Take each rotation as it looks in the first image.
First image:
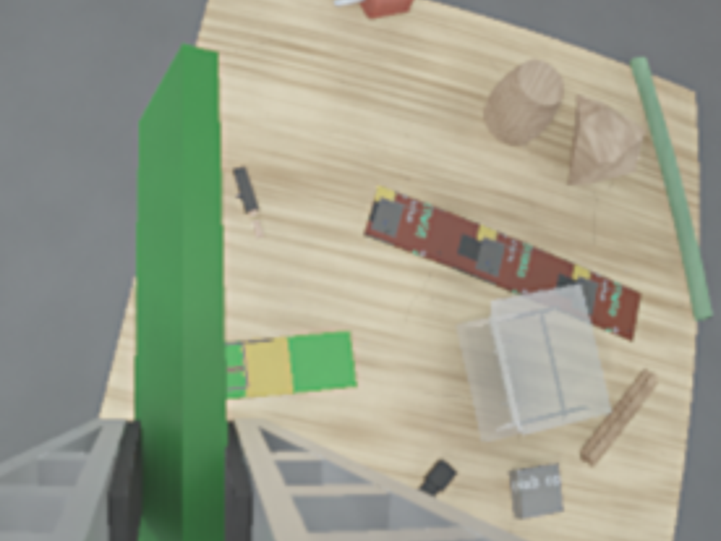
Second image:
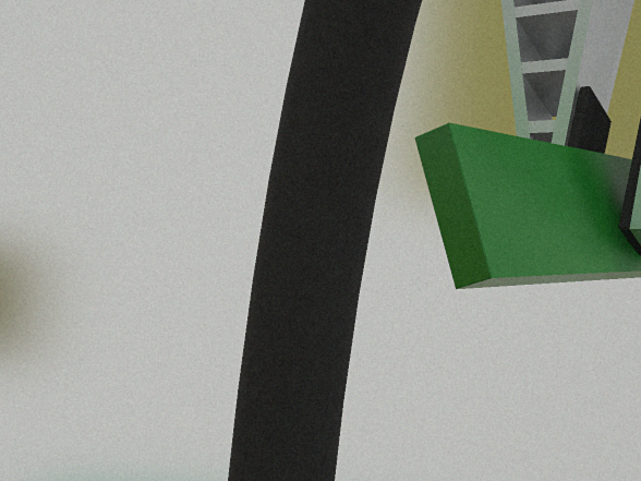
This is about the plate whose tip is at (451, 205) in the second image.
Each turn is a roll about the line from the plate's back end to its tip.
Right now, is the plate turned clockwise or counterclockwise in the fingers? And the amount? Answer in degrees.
clockwise, 19°
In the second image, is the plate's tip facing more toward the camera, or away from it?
toward
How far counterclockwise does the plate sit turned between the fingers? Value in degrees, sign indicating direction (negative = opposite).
-19
